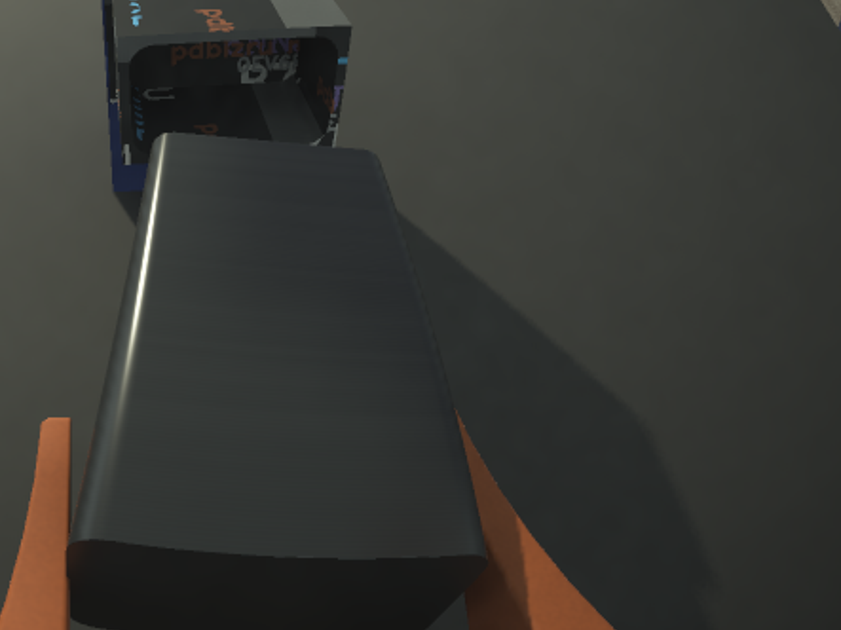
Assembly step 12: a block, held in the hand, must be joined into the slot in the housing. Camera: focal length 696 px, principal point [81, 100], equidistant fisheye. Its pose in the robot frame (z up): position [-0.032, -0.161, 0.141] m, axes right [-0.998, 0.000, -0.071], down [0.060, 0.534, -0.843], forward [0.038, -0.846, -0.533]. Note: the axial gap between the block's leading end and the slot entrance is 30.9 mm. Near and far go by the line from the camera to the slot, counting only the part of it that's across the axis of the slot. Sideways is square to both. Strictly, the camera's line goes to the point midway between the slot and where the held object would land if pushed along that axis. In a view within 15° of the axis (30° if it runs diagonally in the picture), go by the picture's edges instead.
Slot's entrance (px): [234, 97]
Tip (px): [261, 199]
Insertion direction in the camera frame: [0.00, -0.53, 0.85]
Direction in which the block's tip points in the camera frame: [0.18, -0.44, 0.88]
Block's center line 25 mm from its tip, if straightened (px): [288, 291]
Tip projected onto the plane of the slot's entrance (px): [234, 114]
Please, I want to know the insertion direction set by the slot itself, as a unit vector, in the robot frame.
[0.00, -1.00, 0.00]
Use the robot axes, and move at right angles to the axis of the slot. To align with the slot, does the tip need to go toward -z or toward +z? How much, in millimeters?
+z, 5 mm
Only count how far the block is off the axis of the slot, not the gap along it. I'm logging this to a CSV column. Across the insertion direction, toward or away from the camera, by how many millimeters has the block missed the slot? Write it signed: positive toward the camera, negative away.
-5
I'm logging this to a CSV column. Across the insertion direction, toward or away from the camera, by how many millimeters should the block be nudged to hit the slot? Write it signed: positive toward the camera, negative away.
5
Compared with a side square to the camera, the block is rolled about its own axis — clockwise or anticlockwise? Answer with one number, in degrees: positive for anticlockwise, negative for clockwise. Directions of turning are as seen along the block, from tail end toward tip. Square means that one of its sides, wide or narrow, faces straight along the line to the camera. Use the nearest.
-11
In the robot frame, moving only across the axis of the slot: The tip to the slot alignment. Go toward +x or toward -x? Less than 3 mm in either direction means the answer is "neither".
neither
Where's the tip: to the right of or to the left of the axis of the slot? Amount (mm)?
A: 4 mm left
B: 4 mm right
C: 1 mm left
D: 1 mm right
C
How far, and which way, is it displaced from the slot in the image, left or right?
1 mm left
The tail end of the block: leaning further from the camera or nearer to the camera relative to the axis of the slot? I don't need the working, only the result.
Nearer
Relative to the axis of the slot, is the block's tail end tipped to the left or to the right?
Left
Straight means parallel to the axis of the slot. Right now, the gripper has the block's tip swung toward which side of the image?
Right
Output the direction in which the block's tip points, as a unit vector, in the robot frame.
[-0.17, -0.98, -0.11]
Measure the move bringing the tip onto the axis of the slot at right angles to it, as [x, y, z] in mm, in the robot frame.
[0.1, 0.0, 4.7]
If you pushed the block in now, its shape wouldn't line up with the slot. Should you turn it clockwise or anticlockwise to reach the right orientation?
Turn it anticlockwise.
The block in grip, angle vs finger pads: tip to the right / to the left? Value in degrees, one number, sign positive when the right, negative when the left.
10
